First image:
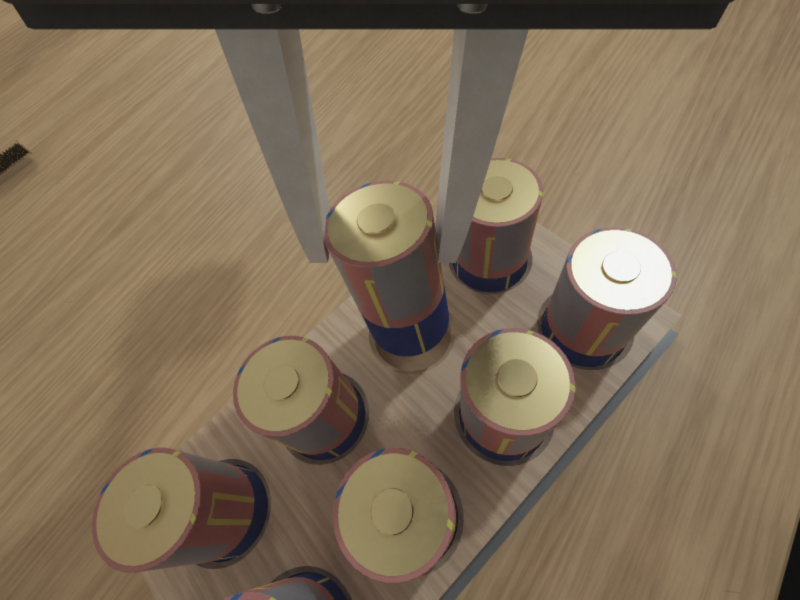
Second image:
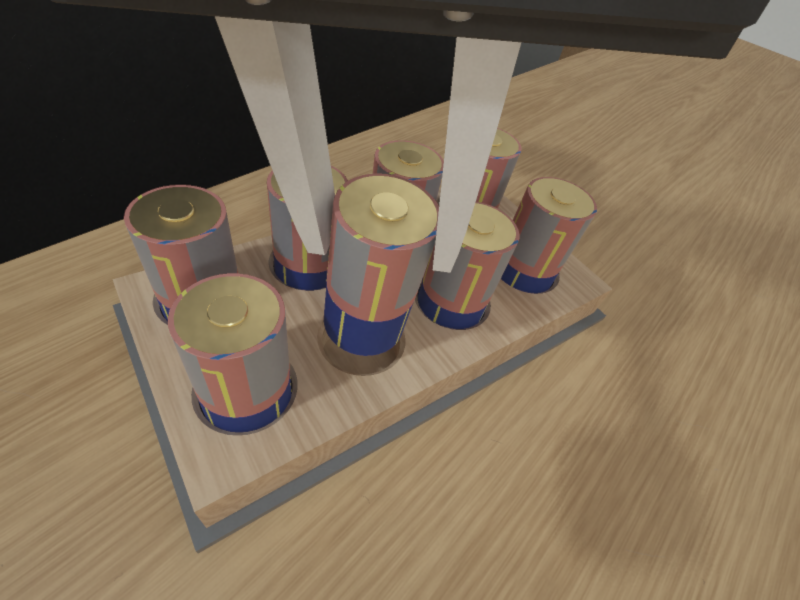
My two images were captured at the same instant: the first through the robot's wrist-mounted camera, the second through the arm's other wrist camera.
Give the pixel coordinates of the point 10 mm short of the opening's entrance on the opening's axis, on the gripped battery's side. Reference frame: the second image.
(364, 323)
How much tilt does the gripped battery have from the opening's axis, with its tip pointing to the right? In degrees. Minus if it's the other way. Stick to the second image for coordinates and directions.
-2
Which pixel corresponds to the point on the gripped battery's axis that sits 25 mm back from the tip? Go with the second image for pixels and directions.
(372, 283)
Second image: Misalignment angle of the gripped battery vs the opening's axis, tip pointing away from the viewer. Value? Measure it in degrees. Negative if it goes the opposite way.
+4
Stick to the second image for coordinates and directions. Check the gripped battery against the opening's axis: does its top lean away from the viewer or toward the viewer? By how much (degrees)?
Toward, 4°
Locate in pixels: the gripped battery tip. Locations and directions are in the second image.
(364, 321)
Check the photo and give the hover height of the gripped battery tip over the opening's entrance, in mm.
12 mm
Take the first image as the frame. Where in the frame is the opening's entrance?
(411, 331)
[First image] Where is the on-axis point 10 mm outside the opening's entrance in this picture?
(409, 322)
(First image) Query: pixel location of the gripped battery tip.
(409, 320)
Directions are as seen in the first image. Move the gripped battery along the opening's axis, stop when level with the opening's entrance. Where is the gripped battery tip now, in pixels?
(412, 331)
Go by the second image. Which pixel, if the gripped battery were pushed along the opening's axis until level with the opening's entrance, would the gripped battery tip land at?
(361, 337)
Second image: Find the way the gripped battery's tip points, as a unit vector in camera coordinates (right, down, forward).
[-0.19, 0.57, 0.80]
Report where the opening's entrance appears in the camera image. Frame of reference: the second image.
(362, 337)
